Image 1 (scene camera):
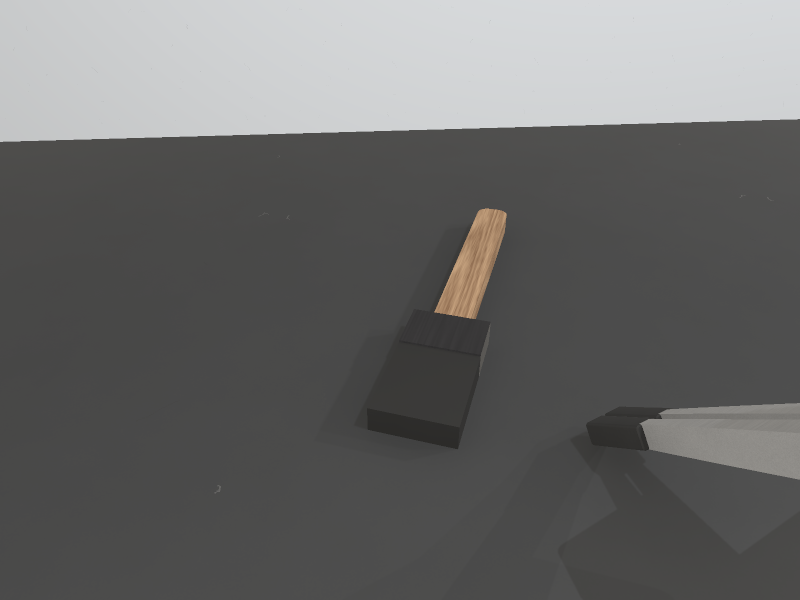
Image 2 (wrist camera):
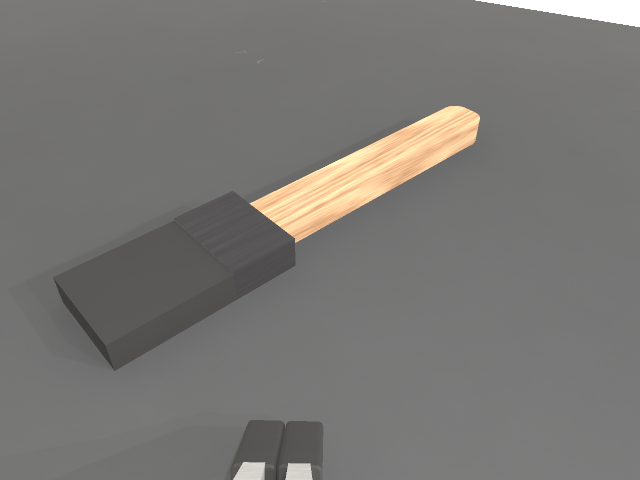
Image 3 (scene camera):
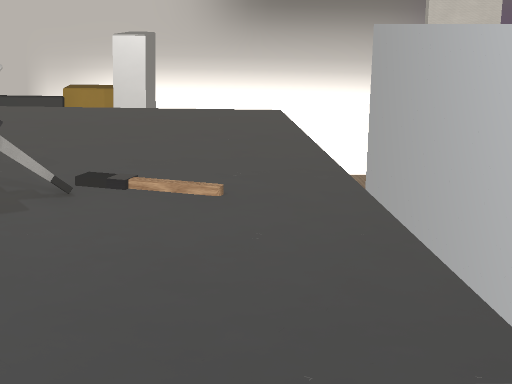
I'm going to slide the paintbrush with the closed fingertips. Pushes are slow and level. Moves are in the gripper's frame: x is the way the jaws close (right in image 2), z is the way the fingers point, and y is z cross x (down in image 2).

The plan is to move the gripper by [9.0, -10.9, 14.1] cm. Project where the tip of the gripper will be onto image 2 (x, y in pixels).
[492, 111]

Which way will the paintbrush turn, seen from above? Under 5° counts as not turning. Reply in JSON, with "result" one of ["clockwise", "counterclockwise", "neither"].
{"result": "neither"}

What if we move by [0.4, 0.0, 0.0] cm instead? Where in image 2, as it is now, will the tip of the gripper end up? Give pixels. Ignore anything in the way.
[300, 438]

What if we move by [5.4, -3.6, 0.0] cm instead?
[498, 303]

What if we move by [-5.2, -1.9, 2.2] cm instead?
[115, 344]

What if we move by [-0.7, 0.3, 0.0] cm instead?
[259, 450]

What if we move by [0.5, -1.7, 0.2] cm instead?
[307, 371]
